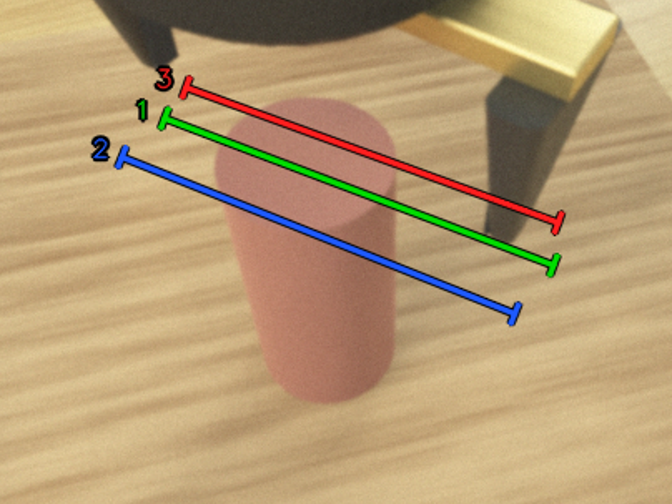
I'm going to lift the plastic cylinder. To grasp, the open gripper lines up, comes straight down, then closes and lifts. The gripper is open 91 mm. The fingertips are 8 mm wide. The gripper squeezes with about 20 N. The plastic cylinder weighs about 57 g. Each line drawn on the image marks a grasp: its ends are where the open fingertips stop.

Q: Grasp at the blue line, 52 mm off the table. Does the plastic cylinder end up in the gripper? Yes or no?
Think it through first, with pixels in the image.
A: Open fingertips: (121, 157) and (514, 313)
Way in: clear.
The fingers overlap it by 17 mm from their tips.
Width at the pads: 33 mm
Once gripped, the pads press on it head-on.
Weight: about 57 g
Center of mass: (319, 266), 4 mm horizontally from the middle of where it's gripped
The pads can hold that.
Answer: Yes
